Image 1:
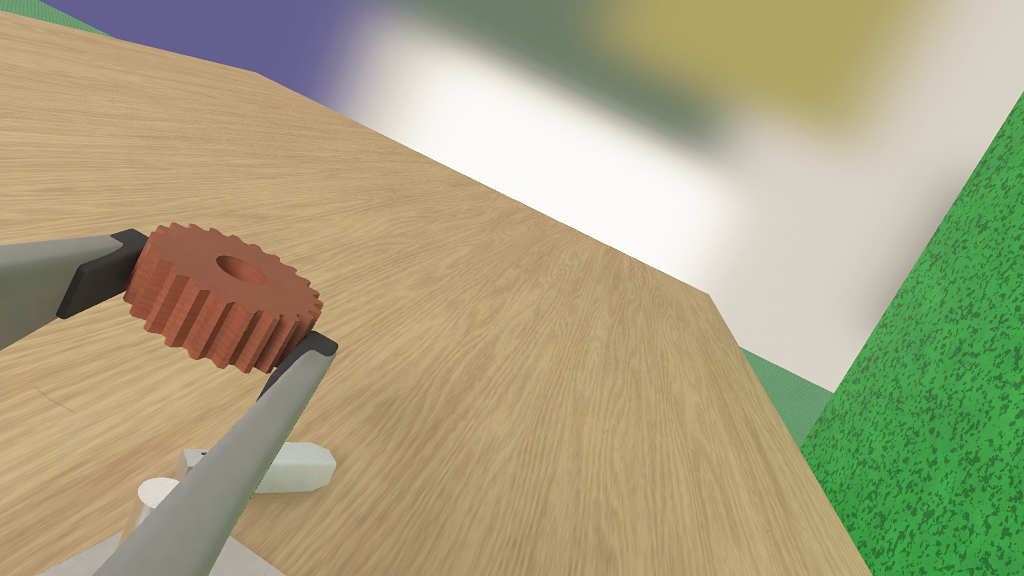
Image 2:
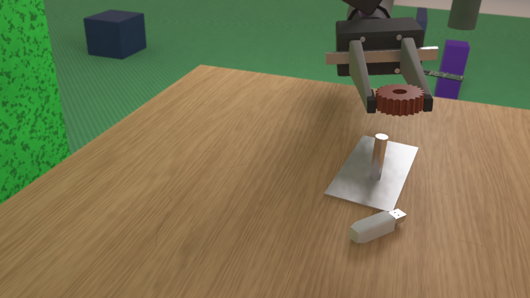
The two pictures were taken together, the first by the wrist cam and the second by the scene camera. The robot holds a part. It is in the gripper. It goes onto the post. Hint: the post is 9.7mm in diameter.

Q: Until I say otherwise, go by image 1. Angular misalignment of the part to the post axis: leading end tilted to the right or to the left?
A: Left
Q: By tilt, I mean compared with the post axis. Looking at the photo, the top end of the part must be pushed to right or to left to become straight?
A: left
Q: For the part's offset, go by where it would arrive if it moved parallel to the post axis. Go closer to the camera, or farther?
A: Closer.
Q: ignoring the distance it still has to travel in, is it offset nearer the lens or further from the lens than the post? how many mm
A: further from the lens, 14 mm
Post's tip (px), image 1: [165, 493]
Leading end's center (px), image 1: [215, 321]
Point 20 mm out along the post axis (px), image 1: [198, 406]
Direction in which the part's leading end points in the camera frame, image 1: [-0.52, 0.82, 0.21]
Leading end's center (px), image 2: [398, 107]
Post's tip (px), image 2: [381, 136]
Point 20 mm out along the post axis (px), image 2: [386, 113]
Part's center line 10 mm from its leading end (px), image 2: [399, 94]
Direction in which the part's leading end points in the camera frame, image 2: [0.08, 0.88, 0.46]
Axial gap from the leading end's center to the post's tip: 31 mm
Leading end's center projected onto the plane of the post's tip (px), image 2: [391, 144]
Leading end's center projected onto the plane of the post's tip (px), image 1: [167, 450]
